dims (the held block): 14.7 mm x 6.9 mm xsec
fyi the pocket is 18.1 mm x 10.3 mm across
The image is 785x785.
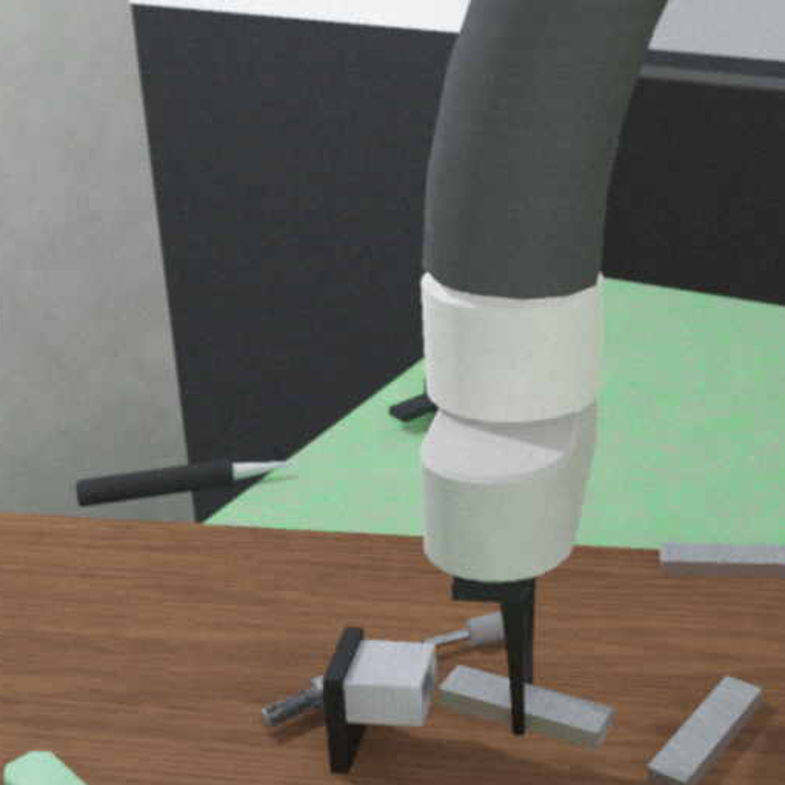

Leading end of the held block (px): (448, 684)
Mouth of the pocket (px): (429, 684)
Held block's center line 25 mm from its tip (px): (514, 703)
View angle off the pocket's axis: 79°
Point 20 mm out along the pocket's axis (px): (486, 687)
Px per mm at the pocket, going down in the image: 3.0
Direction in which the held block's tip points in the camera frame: [-0.93, -0.16, 0.32]
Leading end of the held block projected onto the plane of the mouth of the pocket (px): (429, 683)
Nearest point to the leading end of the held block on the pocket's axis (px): (447, 685)

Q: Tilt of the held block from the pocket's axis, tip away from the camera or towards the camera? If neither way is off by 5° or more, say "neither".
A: Away

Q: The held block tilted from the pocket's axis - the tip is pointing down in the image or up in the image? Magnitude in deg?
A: 11° up

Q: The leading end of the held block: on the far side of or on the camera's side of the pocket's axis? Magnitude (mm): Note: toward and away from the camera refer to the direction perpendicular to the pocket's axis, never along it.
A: Can't tell exactly from this view: somewhere between 4 mm to the camera's side and 8 mm to the far side. A closer look or another angle would help.
